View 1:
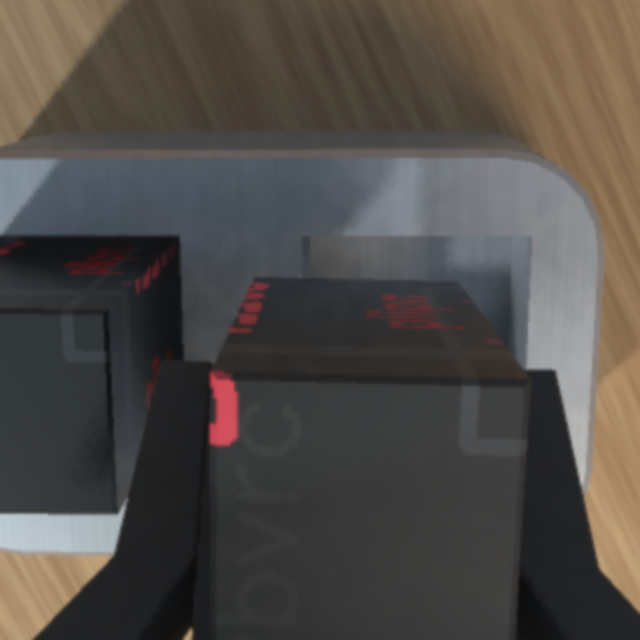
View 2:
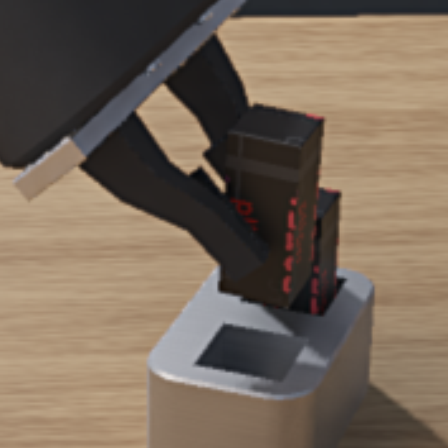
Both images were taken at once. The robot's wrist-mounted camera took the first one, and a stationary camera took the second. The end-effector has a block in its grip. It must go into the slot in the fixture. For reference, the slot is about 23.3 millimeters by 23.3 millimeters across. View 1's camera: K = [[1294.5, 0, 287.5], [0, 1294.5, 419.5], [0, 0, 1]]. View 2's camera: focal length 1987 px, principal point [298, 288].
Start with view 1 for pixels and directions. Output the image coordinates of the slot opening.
[414, 347]
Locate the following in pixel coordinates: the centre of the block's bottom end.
[352, 377]
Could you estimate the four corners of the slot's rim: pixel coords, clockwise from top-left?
[302, 235], [532, 236], [522, 455], [303, 453]
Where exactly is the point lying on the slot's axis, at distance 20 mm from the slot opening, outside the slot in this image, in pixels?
[422, 397]
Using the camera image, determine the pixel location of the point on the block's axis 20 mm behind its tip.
[357, 429]
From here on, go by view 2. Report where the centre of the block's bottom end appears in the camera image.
[264, 284]
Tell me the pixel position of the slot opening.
[252, 351]
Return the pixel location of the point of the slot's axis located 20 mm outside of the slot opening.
[254, 281]
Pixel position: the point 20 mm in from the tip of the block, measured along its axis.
[270, 214]
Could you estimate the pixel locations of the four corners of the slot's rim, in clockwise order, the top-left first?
[223, 322], [309, 338], [282, 382], [192, 365]
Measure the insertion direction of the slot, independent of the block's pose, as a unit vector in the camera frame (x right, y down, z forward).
[-0.04, 0.88, 0.47]
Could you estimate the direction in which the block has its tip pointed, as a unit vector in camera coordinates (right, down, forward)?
[-0.07, 0.86, 0.50]
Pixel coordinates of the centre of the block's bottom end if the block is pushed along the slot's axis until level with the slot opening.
[262, 340]
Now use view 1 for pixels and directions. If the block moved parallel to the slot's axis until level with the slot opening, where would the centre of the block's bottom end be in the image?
[354, 339]
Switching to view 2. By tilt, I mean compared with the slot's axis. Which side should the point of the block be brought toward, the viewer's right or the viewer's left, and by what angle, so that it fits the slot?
The viewer's right, 2°
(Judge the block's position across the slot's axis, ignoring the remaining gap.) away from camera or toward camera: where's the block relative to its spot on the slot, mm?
away from camera, 5.8 mm
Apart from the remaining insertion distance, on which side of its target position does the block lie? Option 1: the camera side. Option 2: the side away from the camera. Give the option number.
2
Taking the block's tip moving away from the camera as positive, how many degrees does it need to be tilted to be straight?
-2°
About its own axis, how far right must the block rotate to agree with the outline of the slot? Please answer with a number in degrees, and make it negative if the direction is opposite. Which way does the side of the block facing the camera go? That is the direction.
1
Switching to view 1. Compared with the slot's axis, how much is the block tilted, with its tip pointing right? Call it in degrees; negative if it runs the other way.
-1
